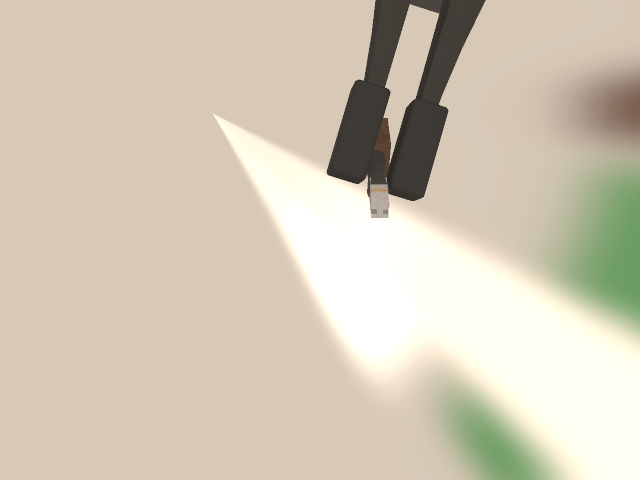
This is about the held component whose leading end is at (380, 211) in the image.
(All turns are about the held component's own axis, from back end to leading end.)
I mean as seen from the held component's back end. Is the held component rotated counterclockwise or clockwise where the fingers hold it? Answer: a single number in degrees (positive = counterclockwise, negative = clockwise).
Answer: -15

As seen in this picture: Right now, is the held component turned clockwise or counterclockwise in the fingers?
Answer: Counterclockwise

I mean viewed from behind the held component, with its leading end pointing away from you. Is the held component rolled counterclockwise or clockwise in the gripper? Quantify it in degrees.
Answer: Clockwise, 15 degrees

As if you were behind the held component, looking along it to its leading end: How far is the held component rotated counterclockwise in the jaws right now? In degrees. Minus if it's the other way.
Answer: -15
